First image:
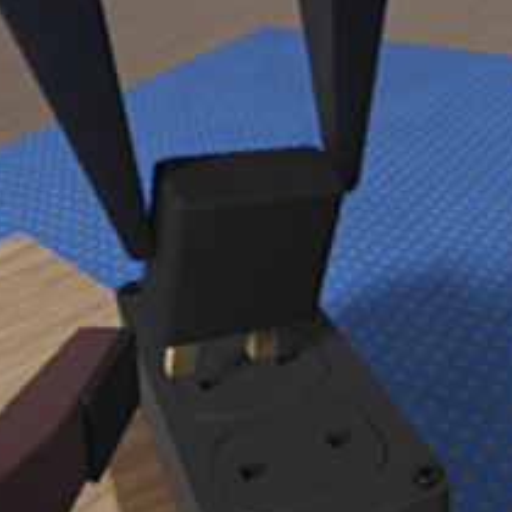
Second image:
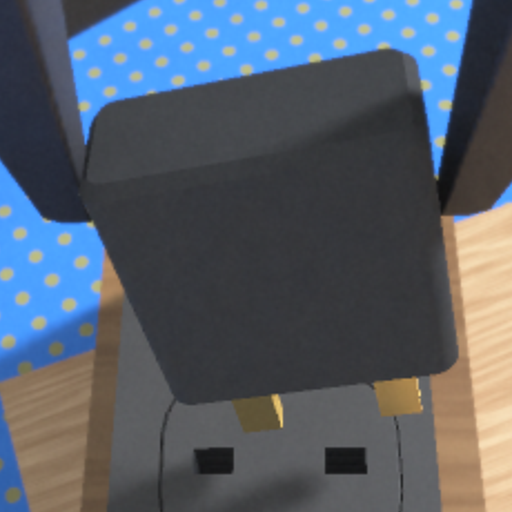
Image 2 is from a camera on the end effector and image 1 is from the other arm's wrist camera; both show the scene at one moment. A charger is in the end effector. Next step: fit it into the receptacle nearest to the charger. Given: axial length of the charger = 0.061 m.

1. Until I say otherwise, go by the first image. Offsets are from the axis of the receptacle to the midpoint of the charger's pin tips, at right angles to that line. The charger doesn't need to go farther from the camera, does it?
Yes, it does.
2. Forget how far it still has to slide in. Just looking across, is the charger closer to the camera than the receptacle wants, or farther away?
closer
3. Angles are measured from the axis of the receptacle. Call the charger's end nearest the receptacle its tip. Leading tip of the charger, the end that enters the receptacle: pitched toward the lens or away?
Away
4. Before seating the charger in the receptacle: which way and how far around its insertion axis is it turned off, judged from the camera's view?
counterclockwise 1.9°
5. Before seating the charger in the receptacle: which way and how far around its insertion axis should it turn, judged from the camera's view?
clockwise 1.9°
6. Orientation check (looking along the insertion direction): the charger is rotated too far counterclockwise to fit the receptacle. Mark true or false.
True
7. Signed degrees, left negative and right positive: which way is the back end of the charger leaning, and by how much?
+12.7°
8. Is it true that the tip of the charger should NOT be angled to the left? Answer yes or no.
yes
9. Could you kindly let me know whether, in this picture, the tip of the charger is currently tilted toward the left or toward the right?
The tip is tilted toward the left.
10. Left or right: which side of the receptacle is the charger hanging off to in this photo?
left
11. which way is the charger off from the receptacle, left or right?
left
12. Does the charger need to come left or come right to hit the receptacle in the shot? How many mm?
Right, 8 mm
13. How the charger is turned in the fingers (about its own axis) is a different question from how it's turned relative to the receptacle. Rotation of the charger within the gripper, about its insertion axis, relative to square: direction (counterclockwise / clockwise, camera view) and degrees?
clockwise, 1.8°
